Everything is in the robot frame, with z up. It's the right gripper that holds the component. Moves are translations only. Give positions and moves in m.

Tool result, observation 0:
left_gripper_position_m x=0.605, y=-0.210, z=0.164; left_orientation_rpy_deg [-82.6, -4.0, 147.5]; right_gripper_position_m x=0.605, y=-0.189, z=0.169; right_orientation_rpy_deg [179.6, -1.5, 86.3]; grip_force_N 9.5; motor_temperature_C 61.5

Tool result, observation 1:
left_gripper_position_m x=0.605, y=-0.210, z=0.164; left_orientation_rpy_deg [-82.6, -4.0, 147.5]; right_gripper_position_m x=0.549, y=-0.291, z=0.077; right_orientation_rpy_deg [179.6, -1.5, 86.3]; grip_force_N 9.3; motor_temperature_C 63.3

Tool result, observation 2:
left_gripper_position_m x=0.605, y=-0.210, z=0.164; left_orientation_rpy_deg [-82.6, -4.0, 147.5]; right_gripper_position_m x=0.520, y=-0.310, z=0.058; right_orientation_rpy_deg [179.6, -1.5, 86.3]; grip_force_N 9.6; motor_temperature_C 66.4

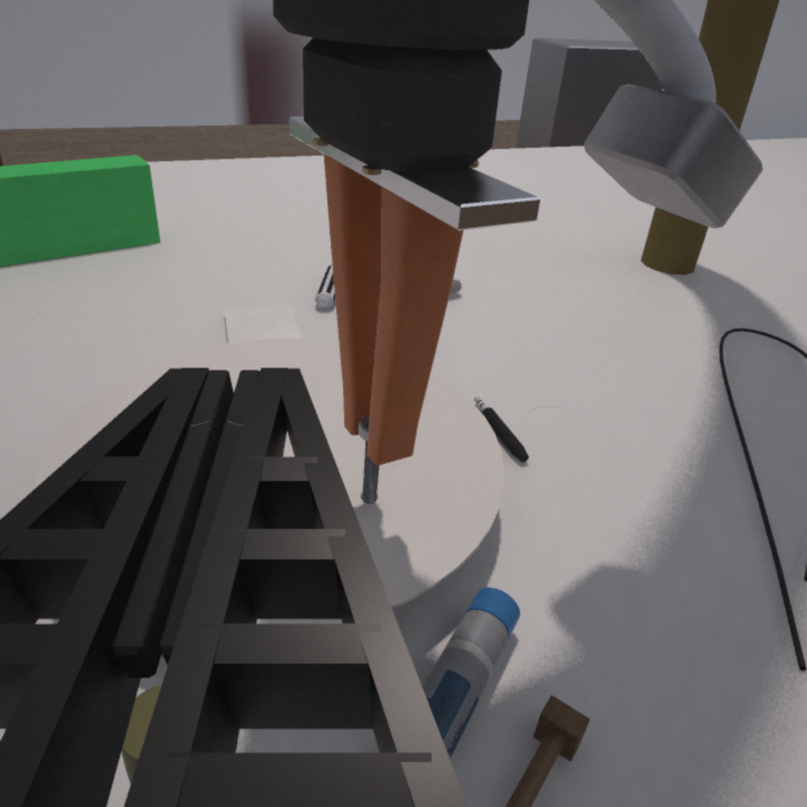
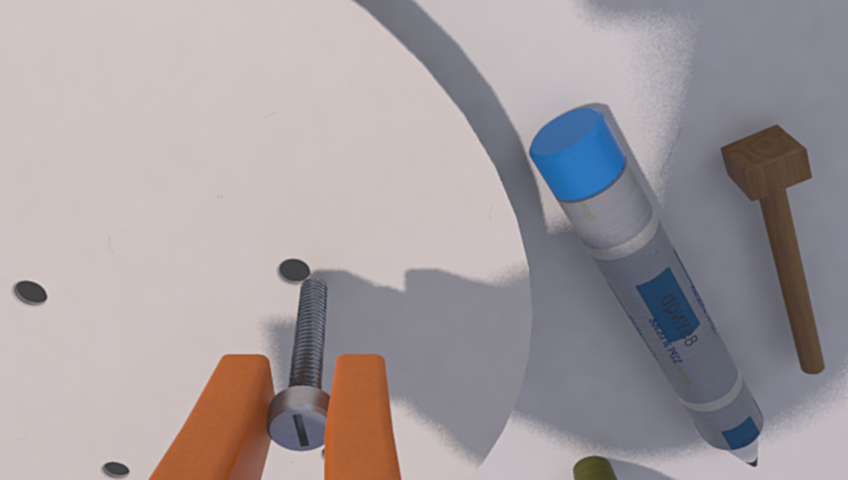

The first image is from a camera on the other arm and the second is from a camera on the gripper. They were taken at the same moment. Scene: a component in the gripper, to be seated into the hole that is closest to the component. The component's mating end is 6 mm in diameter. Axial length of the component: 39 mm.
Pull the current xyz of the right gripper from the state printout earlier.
x=0.520, y=-0.310, z=0.058
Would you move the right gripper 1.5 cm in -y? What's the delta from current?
x=0.000, y=-0.015, z=0.000
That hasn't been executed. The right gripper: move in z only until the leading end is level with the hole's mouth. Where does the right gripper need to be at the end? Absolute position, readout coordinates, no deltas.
x=0.520, y=-0.310, z=0.055
